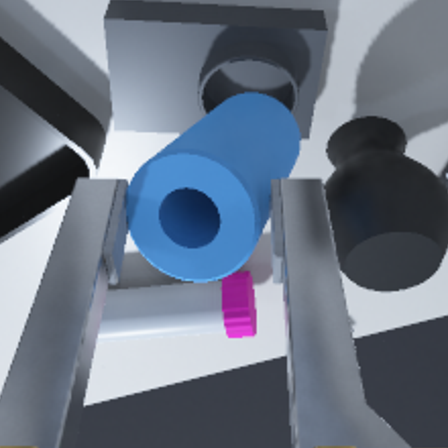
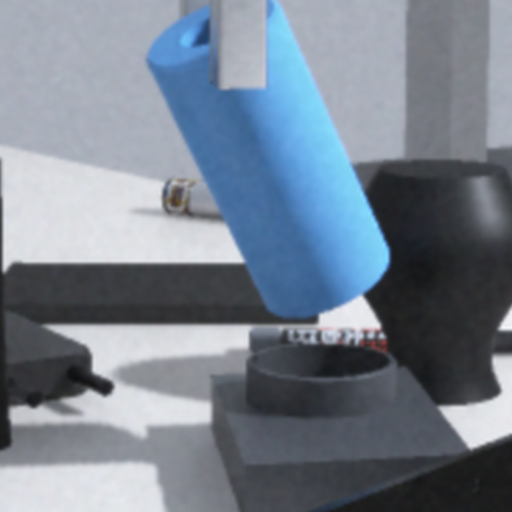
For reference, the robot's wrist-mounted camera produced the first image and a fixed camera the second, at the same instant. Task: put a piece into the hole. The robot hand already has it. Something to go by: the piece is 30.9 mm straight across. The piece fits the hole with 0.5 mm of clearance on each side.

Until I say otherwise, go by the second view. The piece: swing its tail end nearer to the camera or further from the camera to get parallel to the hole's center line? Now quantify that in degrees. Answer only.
further, 19 deg
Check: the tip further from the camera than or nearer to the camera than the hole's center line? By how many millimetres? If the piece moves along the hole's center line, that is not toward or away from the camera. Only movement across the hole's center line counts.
further, 1.5 mm
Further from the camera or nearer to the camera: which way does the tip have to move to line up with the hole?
nearer
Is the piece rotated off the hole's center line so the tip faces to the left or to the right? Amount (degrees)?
right, 22 deg
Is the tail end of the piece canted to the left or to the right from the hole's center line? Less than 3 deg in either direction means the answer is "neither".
left
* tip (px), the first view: (252, 140)
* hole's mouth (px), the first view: (248, 99)
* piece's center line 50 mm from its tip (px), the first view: (209, 193)
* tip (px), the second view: (326, 276)
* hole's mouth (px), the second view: (321, 360)
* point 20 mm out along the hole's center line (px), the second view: (321, 275)
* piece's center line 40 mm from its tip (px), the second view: (258, 131)
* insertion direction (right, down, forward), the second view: [-0.02, 0.98, 0.20]
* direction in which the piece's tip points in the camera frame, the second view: [0.34, 0.79, 0.51]
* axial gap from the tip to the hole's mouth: 19.5 mm
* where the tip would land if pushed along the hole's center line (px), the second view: (326, 358)
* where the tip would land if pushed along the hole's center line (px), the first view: (252, 102)
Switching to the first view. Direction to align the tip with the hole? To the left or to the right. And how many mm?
left, 1.2 mm
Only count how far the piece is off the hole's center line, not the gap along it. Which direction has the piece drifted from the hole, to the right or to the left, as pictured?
It has drifted to the right.
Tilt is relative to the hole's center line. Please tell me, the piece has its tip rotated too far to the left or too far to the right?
Too far to the right.
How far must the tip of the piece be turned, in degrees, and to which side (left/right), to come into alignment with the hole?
12 degrees, left
